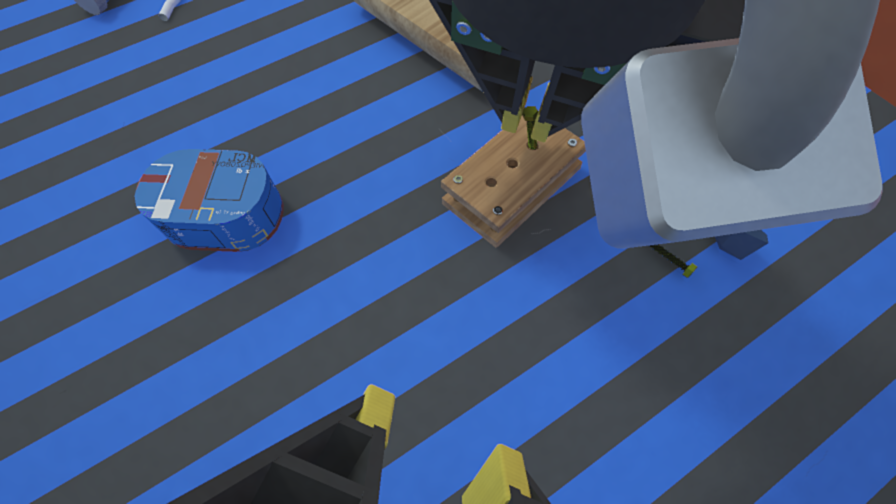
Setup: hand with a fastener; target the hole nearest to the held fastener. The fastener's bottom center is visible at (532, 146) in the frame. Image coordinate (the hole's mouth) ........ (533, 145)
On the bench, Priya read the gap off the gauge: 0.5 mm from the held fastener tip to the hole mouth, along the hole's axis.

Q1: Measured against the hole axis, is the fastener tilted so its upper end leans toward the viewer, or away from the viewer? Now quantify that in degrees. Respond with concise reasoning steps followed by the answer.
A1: Bottom at (532, 146)
20 mm back along its center line: (530, 114)
If it were straight, that would be at (538, 115)
The difference has a component of 0.4 px away from the viewer
At about 1.77 px/mm, that's 0.4 / 1.77 = 0.2 mm
Its upper end leans asin(0.2 / 20) = 1° that way, so its bottom points toward the viewer
So: 1 degree away
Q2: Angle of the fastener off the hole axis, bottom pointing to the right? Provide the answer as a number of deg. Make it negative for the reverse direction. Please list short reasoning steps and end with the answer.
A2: Bottom at (532, 146)
20 mm back along its center line: (530, 114)
If it were straight, that would be at (538, 115)
The difference has a component of 8.6 px to the left
At about 2.38 px/mm, that's 8.6 / 2.38 = 3.6 mm
Its upper end leans asin(3.6 / 20) = 10° that way, so its bottom points to the right
So: 10
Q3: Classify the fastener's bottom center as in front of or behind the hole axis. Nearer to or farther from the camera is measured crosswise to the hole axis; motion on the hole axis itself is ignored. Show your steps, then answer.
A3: Bottom at (532, 146), hole at (533, 145)
Gap along the axis ≈ 0.5 mm
Pushed straight in, it lands at (532, 147)
Its miss has a component of 2.2 px toward the viewer
Scale that way ≈ 1.7 px/mm
Offset = 2.2 / 1.7 = 1.3 mm
So: in front
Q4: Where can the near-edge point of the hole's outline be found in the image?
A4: (532, 149)
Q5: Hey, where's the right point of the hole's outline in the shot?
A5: (538, 145)
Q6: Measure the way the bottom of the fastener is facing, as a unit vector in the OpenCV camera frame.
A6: [0.20, 0.51, 0.84]
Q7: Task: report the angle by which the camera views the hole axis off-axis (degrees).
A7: 41
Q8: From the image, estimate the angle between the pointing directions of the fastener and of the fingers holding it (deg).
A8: 16
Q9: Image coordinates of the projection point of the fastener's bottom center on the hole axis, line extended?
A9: (533, 144)
